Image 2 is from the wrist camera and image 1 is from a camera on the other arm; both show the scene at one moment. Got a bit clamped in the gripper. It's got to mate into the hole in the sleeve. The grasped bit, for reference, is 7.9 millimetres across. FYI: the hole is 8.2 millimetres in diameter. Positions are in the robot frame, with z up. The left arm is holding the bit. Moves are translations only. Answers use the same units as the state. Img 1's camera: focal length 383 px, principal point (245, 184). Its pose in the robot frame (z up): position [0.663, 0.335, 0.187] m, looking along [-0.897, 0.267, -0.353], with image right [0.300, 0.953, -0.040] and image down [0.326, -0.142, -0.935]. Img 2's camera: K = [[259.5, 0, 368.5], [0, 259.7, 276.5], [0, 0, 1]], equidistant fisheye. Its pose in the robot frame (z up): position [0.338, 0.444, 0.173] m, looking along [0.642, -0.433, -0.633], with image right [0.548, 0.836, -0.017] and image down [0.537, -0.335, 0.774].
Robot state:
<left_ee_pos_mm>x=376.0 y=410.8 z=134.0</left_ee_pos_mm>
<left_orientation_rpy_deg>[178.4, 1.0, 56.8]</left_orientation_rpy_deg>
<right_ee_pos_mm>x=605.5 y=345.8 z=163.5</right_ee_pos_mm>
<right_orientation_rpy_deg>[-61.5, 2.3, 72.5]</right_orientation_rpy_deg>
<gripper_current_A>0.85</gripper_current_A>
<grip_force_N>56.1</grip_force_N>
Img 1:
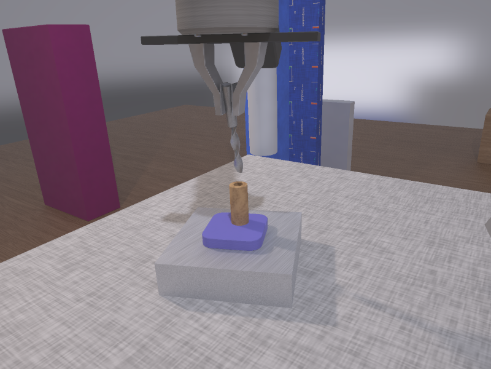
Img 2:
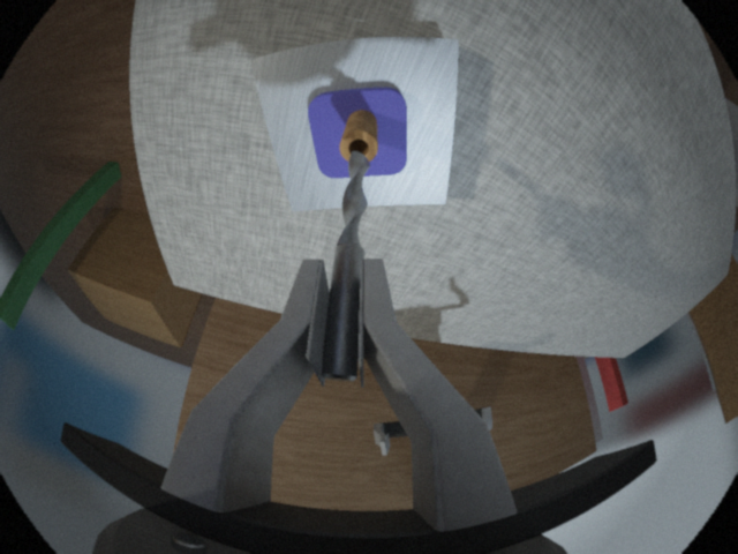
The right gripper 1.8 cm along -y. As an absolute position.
x=605.5 y=327.8 z=163.5
